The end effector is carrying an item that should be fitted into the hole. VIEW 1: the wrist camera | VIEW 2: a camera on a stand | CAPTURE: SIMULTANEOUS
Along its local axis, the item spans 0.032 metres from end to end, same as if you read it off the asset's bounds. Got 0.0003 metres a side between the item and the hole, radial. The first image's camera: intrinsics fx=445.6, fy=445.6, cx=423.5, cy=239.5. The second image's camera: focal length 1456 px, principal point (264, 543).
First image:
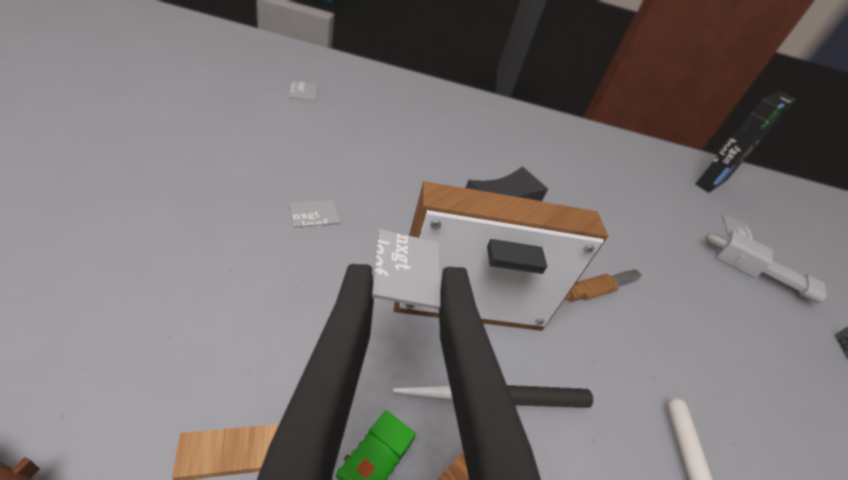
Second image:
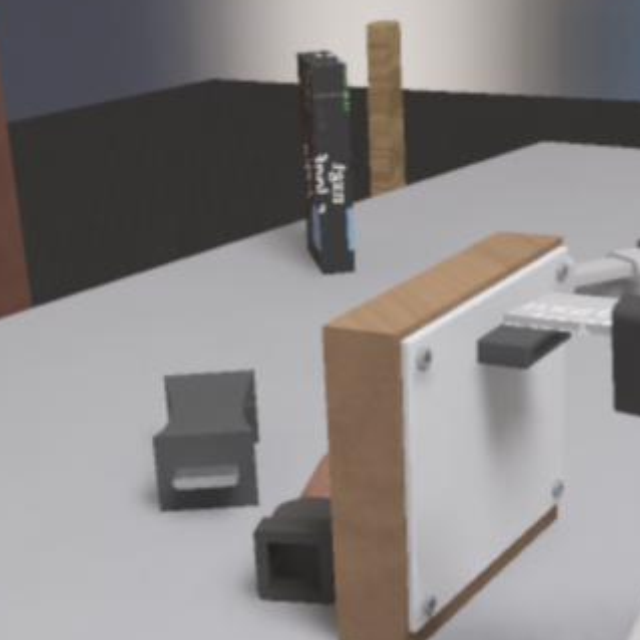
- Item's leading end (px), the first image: (408, 237)
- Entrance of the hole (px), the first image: (518, 266)
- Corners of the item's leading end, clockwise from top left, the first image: (379, 229), (438, 242), (436, 245), (378, 232)
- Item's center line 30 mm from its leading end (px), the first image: (406, 297)
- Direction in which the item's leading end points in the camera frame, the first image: [0.00, -0.70, 0.72]
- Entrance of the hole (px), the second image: (551, 341)
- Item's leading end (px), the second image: (528, 307)
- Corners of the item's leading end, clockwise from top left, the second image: (503, 313), (551, 292), (551, 302), (502, 324)
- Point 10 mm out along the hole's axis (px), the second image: (588, 346)
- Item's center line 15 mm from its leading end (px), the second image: (597, 315)
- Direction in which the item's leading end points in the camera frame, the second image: [-0.83, -0.18, 0.52]
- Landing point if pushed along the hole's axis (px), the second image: (439, 298)
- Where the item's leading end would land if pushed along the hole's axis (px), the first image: (409, 204)

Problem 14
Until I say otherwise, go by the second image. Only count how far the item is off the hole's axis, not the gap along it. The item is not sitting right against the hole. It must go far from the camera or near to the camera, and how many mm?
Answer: Far from the camera, by 65 mm.

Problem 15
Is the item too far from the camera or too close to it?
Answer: Too close to the camera, by 65 mm.

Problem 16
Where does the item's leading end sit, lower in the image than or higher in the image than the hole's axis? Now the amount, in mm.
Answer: Higher, 7 mm

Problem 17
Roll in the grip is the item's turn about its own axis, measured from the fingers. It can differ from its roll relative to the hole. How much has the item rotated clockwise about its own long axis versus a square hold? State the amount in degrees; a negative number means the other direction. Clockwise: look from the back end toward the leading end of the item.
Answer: 14.4

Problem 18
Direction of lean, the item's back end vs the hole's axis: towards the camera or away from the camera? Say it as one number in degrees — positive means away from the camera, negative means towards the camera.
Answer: 0.0

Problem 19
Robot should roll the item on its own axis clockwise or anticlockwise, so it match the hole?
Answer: anticlockwise
